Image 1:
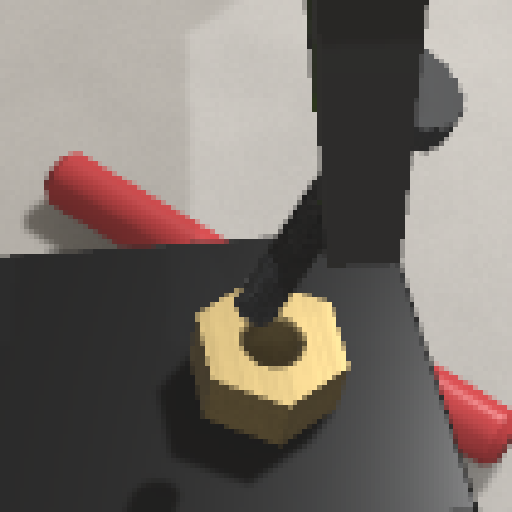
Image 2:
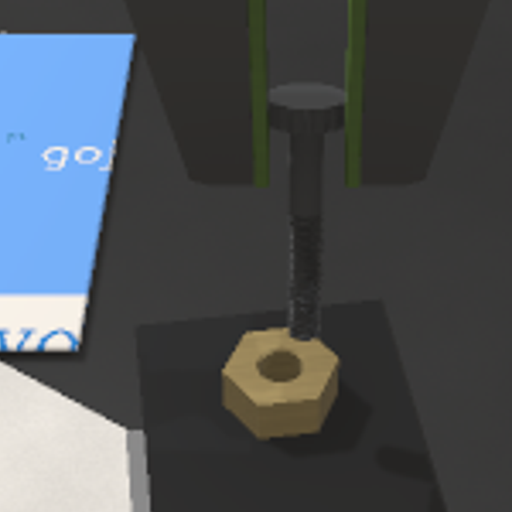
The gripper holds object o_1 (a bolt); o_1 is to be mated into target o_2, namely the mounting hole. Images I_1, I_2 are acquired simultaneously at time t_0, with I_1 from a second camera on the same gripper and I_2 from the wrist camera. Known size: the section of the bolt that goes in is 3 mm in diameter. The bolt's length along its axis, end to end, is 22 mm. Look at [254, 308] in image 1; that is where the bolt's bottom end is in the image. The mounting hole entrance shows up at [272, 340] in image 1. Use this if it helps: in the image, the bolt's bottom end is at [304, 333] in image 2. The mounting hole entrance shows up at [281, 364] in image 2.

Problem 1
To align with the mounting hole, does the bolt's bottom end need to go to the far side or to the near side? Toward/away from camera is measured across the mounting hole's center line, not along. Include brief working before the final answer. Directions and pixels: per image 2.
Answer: Image 2: tip at [304, 333], mounting hole at [281, 364]
Image 1: tip at [254, 308], mounting hole at [272, 340]
Let g be the gap along the axis, d the offset away from image 2's camera, and s the offset to the right in image 2
s ≈ 2.1 mm
In image 2 it looks 2.7 mm out along the axis: 0.71 g + 0.71 d - 0.01 s = 2.7
In image 1 it looks -1.6 mm across the axis (right is positive): 0.97 d + 0.22 s = -1.6
Solving: g = 6.0 mm, d = -2.1 mm
Final answer: far side

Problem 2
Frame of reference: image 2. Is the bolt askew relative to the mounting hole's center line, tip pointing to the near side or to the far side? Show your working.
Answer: Tip at [304, 333]
20 mm back along its center line: [306, 120]
If it were straight, that would be at [305, 152]
The difference has a component of 39.1 px to the far side
At about 7.07 px/mm, that's 39.1 / 7.07 = 5.5 mm
Its upper end leans asin(5.5 / 20) = 16° that way, so its tip points to the near side
Final answer: near side
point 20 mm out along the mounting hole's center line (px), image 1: [318, 135]
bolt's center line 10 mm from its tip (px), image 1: [320, 212]
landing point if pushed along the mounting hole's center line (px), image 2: [304, 381]
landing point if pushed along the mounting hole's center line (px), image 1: [242, 364]

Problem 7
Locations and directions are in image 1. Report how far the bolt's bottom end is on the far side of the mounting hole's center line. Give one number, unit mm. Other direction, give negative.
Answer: -2.5

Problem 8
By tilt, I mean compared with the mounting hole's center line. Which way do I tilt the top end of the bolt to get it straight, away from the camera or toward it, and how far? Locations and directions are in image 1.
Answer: Toward the camera, 3 degrees

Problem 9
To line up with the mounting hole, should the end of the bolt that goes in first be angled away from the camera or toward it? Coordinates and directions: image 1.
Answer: away

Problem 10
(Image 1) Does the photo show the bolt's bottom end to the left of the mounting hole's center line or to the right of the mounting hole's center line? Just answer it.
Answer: left

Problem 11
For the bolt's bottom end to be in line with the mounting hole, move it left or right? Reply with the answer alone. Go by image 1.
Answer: right
